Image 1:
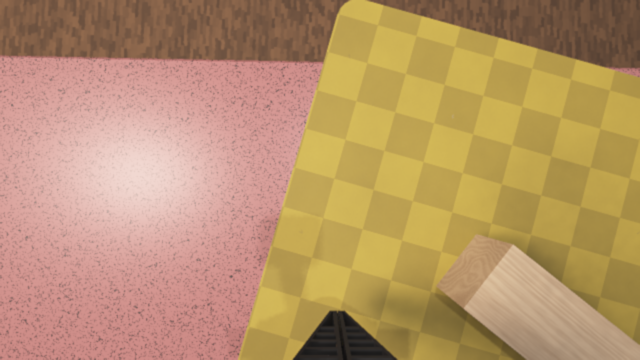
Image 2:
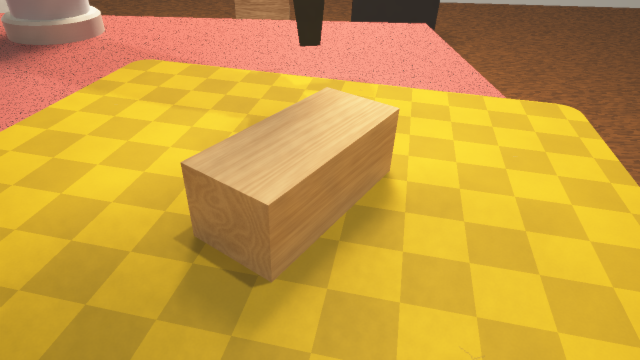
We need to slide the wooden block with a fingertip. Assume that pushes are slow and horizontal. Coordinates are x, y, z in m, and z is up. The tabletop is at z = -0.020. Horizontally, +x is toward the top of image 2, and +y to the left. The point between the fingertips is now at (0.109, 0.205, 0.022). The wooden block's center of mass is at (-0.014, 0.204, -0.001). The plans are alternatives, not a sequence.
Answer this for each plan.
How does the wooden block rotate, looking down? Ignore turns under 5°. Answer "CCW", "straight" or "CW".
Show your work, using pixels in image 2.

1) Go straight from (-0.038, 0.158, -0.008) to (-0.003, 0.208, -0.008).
Center of mass: (304, 167)
Path: (408, 213) to (297, 167)
Looking along the push, its line passes 0.007 m right of the center of mass.
Pushing on the right turns it counterclockwise.
Answer: CCW

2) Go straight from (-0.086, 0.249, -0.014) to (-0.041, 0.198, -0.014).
Center of mass: (304, 167)
Path: (167, 307) to (315, 224)
Looking along the push, its line passes 0.024 m right of the center of mass.
Pushing on the right turns it counterclockwise.
Answer: CCW

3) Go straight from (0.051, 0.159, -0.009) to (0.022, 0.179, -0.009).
Center of mass: (304, 167)
Path: (380, 123) to (351, 145)
The line of the push goes through the center of mass.
That leaves almost no lever to turn it.
Answer: straight

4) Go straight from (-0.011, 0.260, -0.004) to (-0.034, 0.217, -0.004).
Center of mass: (304, 167)
Path: (190, 165) to (274, 197)
Looking along the push, its line passes 0.024 m right of the center of mass.
Pushing on the right turns it counterclockwise.
Answer: CCW

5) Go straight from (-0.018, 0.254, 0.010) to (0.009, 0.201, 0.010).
Center of mass: (304, 167)
Path: (194, 148) to (312, 125)
Looking along the push, its line passes 0.019 m left of the center of mass.
Pushing on the left turns it clockwise.
Answer: CW

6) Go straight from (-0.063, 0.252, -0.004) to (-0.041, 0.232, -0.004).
Center of mass: (304, 167)
Path: (172, 239) to (236, 205)
Looking along the push, its line passes 0.002 m left of the center of mass.
That leaves almost no lever to turn it.
Answer: straight
